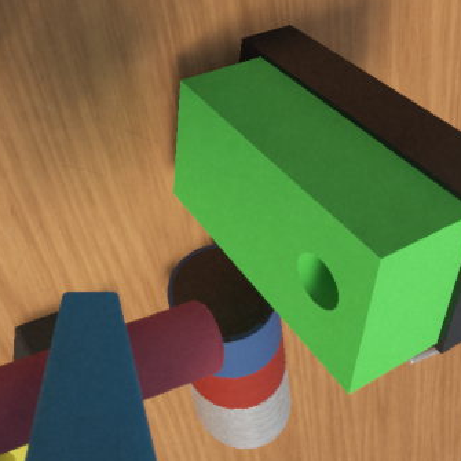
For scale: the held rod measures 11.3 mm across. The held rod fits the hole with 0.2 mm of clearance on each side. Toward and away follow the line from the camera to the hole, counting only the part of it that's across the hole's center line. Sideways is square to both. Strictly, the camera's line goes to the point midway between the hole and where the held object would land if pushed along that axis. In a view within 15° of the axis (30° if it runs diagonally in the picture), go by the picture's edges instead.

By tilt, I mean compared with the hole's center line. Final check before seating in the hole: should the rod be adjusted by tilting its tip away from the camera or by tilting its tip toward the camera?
It should be adjusted by tilting its tip 3° away from the camera.
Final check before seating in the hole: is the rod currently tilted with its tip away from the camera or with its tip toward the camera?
It is tilted with its tip 3° toward the camera.
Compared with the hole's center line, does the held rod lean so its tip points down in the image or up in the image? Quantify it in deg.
down, 5°
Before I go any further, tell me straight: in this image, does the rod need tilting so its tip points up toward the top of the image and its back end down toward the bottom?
Yes
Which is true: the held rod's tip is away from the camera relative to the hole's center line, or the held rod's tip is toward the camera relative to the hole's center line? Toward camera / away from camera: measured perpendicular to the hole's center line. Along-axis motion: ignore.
toward
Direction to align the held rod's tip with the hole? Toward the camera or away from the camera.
away
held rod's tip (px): (209, 334)
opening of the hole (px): (317, 281)
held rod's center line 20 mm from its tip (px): (99, 373)
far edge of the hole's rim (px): (304, 287)
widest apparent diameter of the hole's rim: 64 px
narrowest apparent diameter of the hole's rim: 31 px
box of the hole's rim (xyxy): [297, 252, 338, 310]
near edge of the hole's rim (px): (331, 274)
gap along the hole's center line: 34.1 mm
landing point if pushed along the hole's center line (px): (358, 262)
